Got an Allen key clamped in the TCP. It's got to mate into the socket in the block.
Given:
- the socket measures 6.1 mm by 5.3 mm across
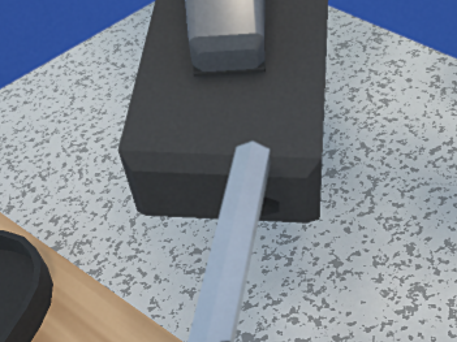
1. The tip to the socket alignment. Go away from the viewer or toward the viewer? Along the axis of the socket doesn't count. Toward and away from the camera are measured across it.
away
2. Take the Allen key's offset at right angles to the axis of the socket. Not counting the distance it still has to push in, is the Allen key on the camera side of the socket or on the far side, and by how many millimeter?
On the camera side, 18.9 mm.
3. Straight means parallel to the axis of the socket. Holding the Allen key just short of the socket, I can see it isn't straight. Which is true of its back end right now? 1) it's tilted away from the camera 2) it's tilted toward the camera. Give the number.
2
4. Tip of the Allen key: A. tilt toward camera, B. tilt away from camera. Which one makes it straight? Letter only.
A
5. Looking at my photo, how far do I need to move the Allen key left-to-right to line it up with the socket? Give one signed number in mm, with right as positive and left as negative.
+2.2 mm
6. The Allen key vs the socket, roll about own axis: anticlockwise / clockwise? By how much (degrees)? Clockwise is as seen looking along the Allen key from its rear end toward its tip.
anticlockwise, 1°
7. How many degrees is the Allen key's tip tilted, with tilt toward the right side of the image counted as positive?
5°
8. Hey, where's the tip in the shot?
[253, 153]
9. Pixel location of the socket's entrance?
[262, 206]
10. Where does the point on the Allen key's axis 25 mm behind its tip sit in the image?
[219, 303]
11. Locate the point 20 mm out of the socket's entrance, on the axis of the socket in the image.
[251, 320]
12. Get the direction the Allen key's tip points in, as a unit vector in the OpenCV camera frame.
[0.14, -0.69, 0.71]
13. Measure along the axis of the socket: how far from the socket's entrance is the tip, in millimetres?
3.6 mm
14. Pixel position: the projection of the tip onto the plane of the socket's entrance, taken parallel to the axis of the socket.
[256, 133]
